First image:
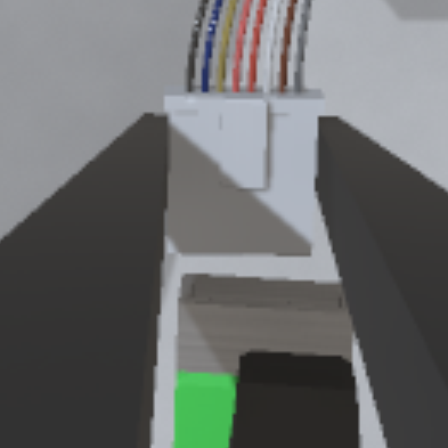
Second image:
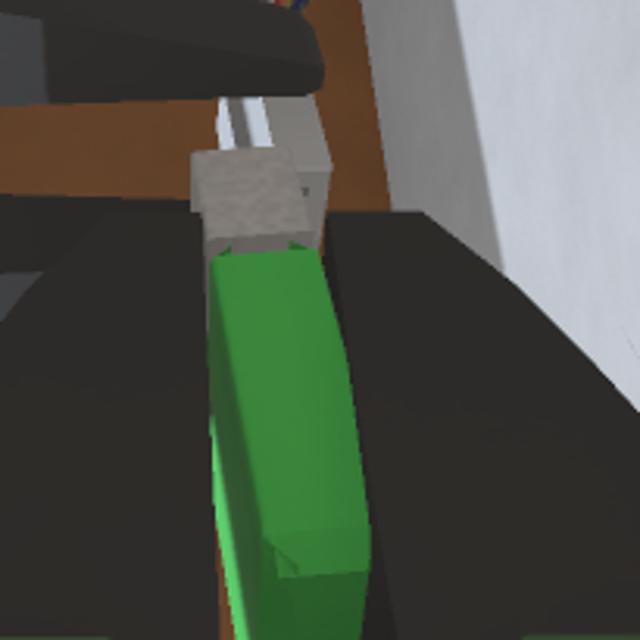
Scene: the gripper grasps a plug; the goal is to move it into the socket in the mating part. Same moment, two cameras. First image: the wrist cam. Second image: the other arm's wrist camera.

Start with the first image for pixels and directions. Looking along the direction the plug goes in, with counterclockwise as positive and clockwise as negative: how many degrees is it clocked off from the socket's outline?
4°

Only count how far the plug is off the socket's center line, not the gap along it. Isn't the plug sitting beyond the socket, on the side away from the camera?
Yes

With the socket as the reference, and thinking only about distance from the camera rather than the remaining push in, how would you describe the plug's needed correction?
Closer to the camera

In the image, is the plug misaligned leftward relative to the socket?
Yes
